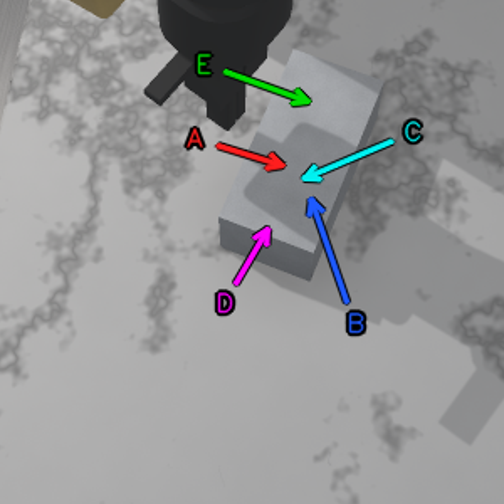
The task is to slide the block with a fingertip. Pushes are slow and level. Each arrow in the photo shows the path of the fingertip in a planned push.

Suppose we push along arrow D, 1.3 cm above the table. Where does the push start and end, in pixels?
From [236, 283] to [267, 229]

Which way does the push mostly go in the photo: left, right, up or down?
up

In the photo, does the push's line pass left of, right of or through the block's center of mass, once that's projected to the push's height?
Through it

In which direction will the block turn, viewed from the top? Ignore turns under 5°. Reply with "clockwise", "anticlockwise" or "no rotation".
no rotation
